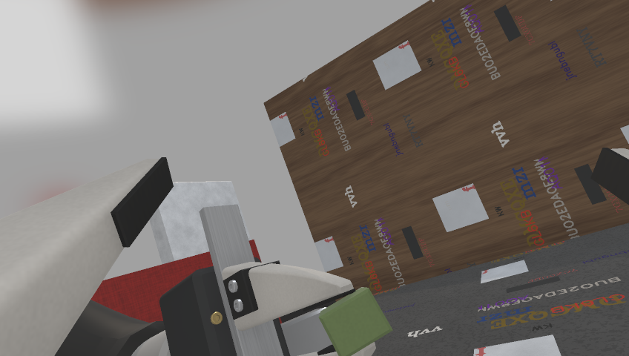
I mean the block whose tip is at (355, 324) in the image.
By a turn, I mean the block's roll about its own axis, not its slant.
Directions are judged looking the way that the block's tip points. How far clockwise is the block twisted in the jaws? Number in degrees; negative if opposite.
9
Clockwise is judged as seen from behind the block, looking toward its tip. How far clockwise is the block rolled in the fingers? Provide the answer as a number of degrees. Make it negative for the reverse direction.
9
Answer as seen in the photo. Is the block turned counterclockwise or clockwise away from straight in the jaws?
Counterclockwise
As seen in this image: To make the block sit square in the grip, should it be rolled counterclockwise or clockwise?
Clockwise
